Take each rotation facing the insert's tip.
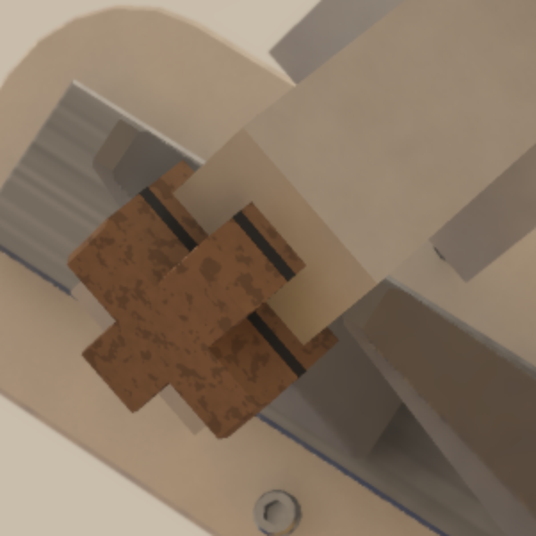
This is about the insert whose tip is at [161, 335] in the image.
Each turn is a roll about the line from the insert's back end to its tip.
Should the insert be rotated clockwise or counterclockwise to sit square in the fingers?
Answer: Counterclockwise

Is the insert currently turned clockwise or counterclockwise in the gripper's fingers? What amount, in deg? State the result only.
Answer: Clockwise, 26°
